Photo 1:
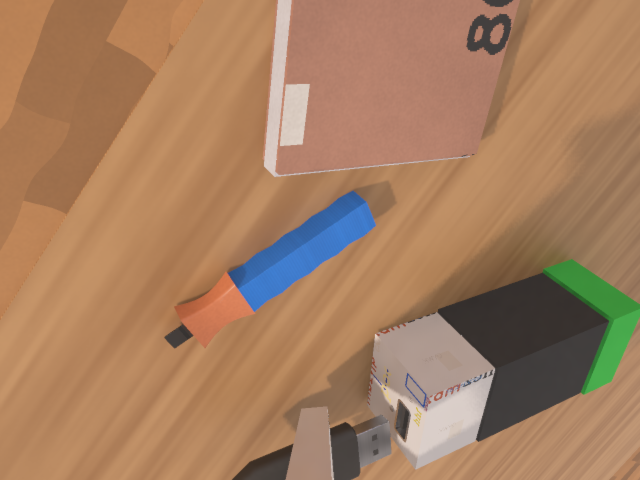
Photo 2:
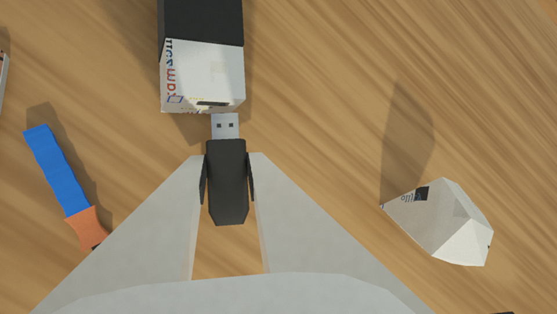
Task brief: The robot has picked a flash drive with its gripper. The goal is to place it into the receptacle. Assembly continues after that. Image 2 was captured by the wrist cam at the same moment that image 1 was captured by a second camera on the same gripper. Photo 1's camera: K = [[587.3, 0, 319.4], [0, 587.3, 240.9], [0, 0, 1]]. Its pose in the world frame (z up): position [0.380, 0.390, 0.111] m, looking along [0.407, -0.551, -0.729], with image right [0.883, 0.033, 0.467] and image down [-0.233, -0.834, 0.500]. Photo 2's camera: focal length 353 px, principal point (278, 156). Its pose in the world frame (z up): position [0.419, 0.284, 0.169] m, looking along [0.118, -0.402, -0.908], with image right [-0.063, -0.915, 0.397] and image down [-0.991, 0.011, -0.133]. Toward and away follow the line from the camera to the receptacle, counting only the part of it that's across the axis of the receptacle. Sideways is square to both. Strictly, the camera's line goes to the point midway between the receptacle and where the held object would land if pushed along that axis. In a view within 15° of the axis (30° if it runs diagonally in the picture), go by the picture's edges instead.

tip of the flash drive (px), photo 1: (386, 434)
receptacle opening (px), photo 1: (402, 420)
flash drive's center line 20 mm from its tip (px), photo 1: (329, 459)
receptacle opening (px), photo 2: (213, 103)
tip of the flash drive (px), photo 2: (224, 113)
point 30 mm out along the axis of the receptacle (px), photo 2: (215, 171)
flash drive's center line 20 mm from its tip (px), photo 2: (226, 158)
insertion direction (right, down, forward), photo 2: [-0.06, -0.99, 0.12]
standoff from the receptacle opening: 4.0 mm
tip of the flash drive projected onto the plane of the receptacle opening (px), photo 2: (224, 105)
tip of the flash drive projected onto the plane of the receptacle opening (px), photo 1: (397, 429)
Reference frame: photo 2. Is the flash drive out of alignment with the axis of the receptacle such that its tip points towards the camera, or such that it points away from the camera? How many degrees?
0 degrees
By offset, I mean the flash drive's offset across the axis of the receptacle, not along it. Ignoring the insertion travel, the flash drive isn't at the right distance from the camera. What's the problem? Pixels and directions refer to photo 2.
It's too far from the camera.
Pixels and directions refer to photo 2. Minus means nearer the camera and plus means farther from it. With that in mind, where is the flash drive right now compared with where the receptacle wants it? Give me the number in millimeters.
+2.6 mm
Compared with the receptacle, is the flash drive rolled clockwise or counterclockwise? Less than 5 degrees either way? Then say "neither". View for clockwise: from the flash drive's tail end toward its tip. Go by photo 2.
counterclockwise
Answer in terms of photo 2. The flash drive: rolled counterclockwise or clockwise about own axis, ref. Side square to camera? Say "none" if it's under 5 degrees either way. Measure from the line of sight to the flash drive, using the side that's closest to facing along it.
none
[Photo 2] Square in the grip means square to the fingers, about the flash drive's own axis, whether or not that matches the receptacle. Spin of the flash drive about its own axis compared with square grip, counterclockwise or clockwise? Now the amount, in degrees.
0 degrees
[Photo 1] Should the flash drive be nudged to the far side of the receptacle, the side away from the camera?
No
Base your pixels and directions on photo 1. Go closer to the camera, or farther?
Closer.
